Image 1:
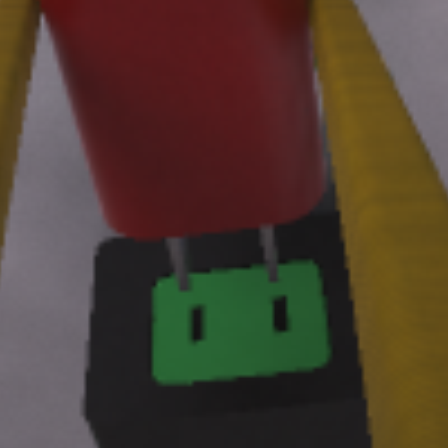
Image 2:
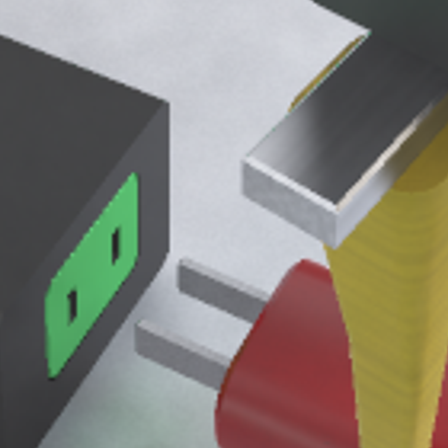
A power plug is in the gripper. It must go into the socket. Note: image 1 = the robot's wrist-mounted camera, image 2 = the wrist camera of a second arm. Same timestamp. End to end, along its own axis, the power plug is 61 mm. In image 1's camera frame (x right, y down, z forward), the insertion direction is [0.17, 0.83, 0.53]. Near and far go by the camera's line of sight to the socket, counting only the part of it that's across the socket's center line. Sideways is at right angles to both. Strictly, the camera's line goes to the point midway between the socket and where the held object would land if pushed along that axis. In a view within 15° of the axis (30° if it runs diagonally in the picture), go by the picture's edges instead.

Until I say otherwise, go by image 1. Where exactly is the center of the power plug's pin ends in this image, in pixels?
(229, 272)

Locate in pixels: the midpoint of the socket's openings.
(238, 319)

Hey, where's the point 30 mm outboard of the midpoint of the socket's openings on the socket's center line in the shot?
(211, 180)

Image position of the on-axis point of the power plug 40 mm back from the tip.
(186, 52)

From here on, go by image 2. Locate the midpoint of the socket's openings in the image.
(94, 275)

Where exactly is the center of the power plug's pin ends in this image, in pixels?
(158, 303)

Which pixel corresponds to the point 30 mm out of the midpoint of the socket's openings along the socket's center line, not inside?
(271, 354)

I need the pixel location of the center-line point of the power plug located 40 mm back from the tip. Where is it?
(405, 414)

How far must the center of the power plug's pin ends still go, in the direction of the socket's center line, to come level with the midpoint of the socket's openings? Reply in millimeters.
11 mm

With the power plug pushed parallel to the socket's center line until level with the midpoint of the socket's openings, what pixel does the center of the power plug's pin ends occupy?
(94, 275)

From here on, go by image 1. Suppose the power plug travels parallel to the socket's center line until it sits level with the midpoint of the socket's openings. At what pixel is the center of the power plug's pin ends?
(238, 318)

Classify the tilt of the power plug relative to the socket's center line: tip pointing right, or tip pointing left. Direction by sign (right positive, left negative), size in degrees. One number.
0.1

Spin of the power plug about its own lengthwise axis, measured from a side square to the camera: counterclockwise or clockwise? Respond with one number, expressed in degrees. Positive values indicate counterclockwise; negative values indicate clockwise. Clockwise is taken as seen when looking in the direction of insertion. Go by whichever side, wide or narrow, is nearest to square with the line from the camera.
-6.2
